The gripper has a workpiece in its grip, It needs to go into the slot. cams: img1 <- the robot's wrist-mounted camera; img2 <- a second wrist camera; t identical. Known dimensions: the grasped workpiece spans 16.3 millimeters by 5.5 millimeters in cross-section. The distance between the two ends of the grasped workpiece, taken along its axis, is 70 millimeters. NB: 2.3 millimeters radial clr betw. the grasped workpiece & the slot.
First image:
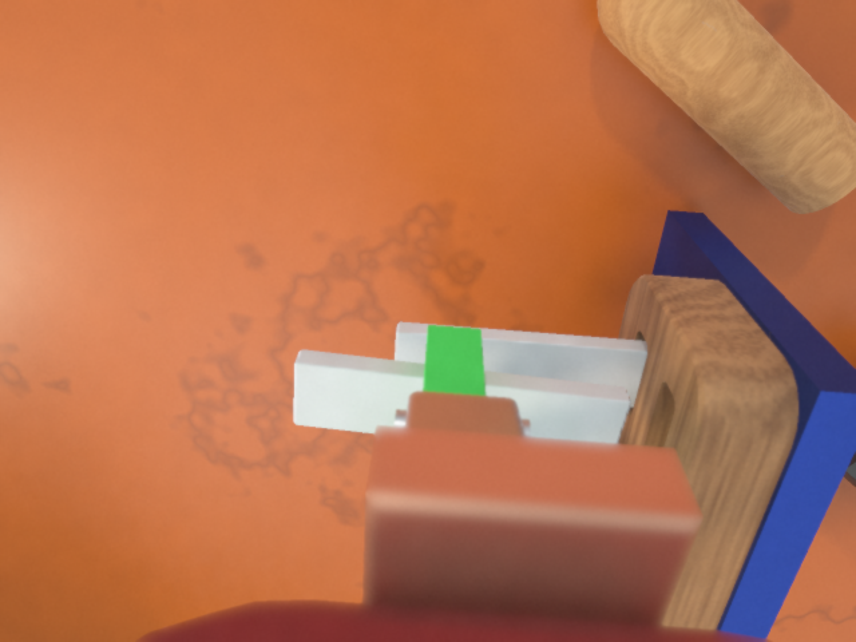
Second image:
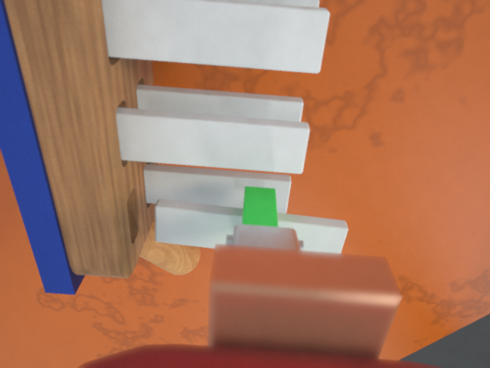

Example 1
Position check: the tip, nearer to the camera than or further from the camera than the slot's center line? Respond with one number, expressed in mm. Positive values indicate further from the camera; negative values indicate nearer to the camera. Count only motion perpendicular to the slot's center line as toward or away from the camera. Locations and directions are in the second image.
0
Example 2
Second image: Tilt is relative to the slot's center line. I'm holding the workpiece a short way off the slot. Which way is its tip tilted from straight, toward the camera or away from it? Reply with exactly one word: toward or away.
toward
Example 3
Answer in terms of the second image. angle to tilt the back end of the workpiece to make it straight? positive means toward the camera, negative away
+1.6°
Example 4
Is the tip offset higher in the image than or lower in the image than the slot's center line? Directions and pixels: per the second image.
lower
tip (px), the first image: x=619, y=424
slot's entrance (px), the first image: x=658, y=429
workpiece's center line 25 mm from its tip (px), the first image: x=504, y=411
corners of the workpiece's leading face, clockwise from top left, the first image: x=627, y=390, x=631, y=402, x=612, y=457, x=609, y=444
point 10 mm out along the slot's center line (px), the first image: x=612, y=426
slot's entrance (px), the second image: x=133, y=216
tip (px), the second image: x=156, y=220
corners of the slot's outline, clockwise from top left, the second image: x=134, y=185, x=139, y=229, x=132, y=247, x=126, y=201
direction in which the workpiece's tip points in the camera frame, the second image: [-0.99, -0.12, -0.03]
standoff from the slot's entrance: 9 mm
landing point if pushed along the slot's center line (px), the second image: x=133, y=218
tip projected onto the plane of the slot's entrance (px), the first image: x=659, y=427
